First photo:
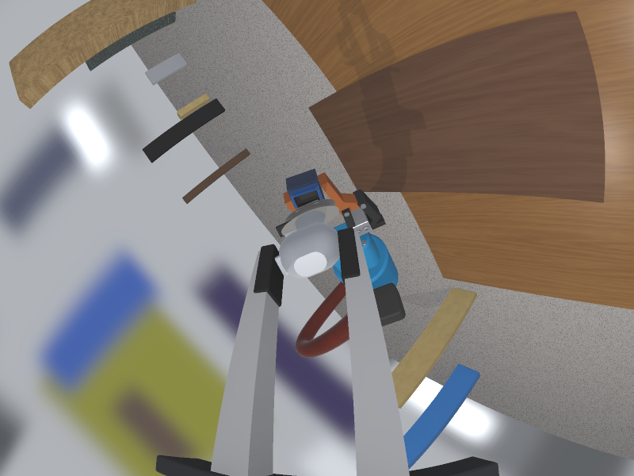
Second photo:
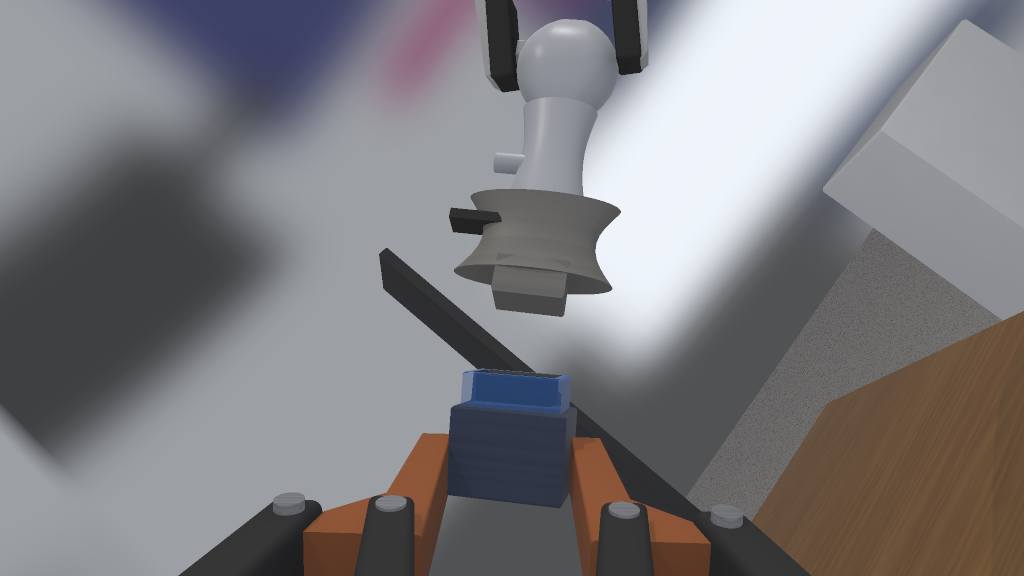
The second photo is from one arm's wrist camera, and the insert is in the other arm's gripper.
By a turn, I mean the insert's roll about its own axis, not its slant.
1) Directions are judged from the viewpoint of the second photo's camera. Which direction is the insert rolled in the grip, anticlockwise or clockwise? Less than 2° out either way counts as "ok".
clockwise
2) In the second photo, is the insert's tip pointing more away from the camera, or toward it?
toward
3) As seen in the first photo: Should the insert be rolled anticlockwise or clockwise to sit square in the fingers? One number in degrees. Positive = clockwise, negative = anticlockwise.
9
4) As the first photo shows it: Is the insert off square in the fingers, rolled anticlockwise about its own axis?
yes
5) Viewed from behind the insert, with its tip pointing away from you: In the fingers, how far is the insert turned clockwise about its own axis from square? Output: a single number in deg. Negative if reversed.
-9
